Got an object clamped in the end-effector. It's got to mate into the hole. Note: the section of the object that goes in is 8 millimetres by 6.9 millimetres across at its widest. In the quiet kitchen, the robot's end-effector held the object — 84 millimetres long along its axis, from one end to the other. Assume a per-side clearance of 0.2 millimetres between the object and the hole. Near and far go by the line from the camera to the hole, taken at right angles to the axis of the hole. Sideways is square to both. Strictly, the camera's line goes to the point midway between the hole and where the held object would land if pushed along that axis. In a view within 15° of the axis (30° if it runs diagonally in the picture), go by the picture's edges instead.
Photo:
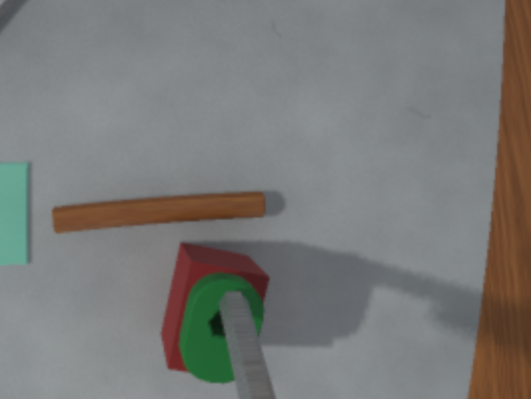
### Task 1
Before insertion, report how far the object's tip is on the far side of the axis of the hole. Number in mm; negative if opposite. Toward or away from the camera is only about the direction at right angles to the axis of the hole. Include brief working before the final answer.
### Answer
Leading end at (233, 301), hole at (224, 324)
Gap along the axis ≈ 2.2 mm
Pushed straight in, it lands at (231, 300)
Its miss has a component of 17.4 px toward the camera
Scale that way ≈ 3.45 px/mm
Offset = 17.4 / 3.45 = 5.0 mm
Final answer: -5.0
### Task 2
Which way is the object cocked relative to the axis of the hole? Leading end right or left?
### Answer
Right
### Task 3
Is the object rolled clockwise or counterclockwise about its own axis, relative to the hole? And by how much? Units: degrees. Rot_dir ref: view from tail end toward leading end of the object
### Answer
Counterclockwise, 15 degrees
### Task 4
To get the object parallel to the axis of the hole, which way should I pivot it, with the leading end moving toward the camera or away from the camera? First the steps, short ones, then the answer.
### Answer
If it were straight, the object would be seen about 16° from end-on
It's seen about 26° from end-on
Its tail end leans 26 - 16 = 10° away from the camera, so its leading end points toward the camera
Final answer: Away
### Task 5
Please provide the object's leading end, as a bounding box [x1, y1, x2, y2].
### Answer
[221, 291, 244, 311]
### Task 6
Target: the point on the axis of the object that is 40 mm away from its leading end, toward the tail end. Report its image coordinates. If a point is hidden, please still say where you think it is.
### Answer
(252, 378)
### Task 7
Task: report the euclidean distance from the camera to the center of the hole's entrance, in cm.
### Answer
19.5 cm
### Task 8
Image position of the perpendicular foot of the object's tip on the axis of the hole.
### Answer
(225, 326)
